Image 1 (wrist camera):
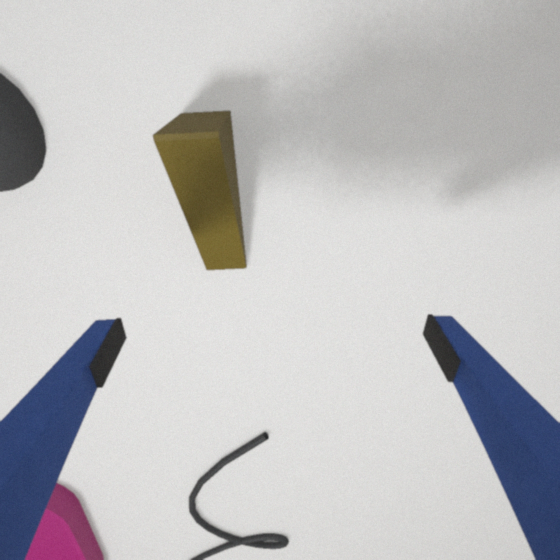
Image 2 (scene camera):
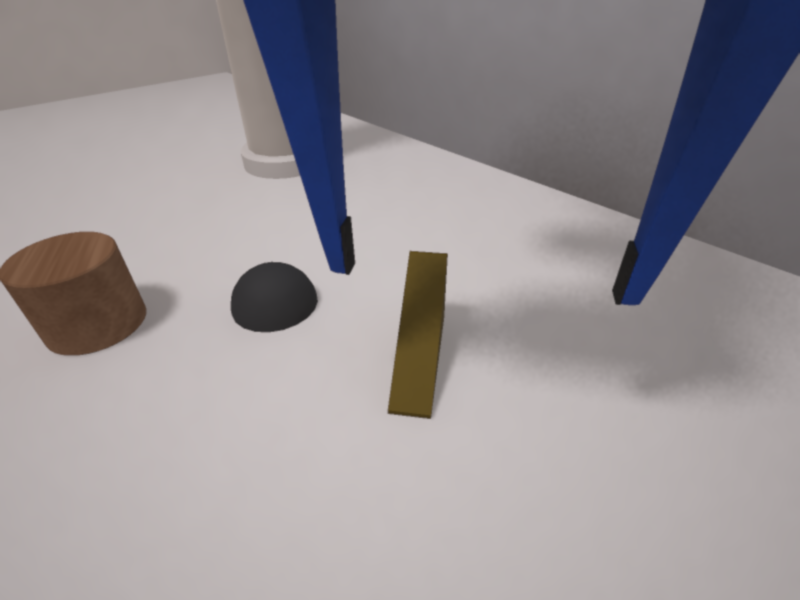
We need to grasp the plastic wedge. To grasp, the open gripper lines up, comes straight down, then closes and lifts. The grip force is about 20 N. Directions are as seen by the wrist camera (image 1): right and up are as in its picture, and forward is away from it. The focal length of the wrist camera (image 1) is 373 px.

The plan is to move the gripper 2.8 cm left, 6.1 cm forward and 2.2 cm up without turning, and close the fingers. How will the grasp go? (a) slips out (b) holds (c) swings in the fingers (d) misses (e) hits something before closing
d

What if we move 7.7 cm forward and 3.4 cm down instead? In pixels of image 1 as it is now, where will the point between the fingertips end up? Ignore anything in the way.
(277, 368)

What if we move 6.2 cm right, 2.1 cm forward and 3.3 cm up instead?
(424, 240)

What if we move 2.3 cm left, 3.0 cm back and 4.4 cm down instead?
(194, 494)

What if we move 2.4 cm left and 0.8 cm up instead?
(211, 304)
